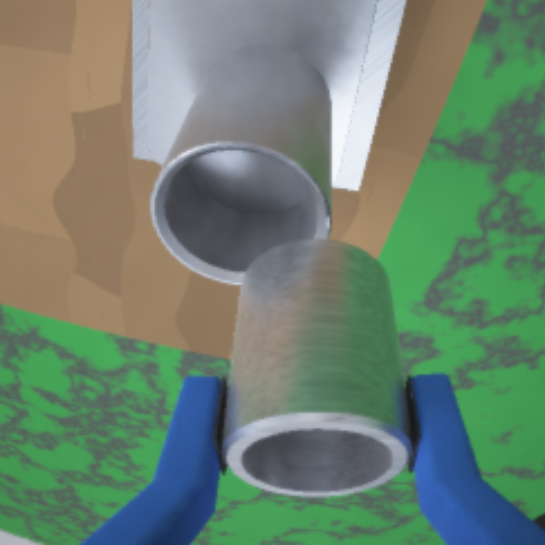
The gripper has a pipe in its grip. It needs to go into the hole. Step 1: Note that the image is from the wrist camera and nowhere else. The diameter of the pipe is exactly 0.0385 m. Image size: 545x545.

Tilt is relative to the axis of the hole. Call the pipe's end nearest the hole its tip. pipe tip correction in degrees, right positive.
2
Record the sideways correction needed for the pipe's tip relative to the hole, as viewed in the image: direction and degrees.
Right, 2°
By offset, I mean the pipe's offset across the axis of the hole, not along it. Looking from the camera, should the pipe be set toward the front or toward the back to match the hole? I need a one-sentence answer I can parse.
It should be set toward the front.
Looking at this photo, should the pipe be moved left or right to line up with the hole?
It should be moved left.
